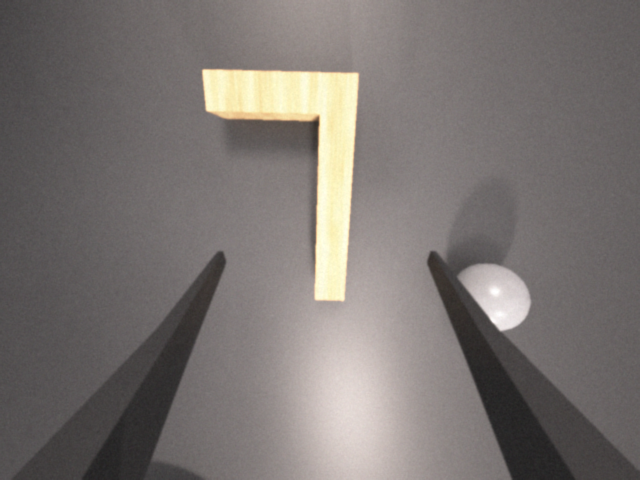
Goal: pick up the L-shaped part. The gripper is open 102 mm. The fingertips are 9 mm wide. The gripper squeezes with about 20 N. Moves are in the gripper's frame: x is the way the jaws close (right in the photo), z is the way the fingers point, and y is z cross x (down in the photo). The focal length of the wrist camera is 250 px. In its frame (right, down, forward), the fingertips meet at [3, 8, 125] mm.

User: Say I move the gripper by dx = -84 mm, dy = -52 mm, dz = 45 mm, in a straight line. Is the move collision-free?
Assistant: Yes
